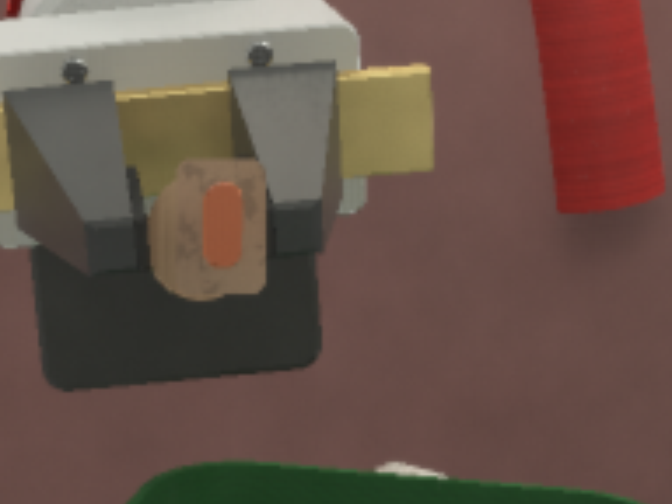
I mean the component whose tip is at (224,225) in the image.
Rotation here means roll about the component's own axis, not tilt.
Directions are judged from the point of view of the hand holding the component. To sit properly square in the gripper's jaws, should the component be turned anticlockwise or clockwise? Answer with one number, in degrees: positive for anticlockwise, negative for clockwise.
-6
